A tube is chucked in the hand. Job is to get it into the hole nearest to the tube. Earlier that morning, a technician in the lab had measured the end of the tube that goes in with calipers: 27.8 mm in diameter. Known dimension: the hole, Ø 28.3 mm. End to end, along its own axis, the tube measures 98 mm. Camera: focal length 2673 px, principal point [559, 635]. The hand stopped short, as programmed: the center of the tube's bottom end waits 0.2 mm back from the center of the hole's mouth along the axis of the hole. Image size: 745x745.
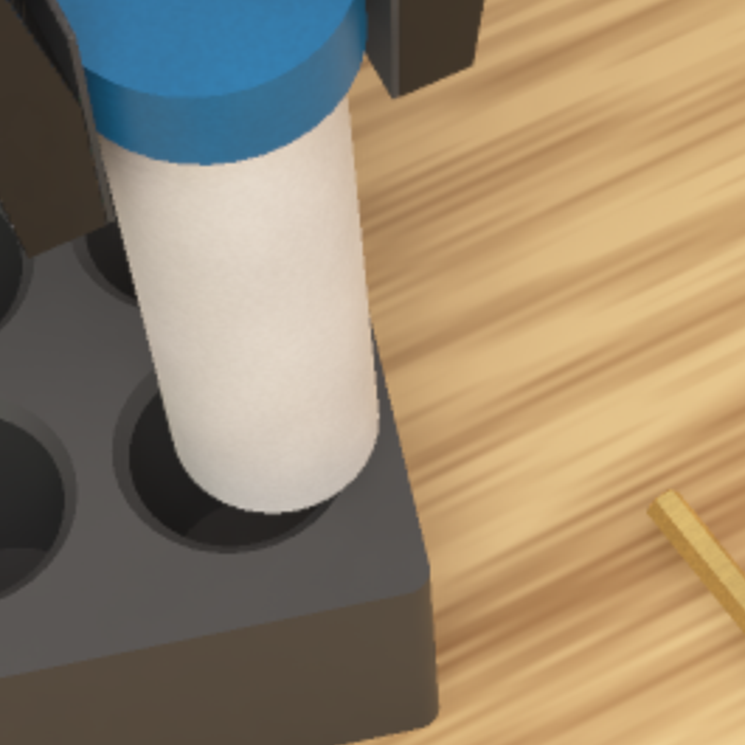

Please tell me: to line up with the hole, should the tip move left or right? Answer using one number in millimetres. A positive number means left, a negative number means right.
6.2
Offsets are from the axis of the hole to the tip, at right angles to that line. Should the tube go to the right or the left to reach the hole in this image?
The left
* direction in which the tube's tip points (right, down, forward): [-0.01, 0.40, 0.91]
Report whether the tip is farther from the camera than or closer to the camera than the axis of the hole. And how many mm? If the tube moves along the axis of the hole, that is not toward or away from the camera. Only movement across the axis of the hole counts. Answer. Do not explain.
2.0 mm farther
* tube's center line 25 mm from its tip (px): [259, 329]
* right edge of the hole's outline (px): [336, 426]
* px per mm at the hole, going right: 7.5
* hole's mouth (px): [232, 445]
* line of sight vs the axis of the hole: 28.5 degrees
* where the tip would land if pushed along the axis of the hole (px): [276, 424]
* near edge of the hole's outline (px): [249, 537]
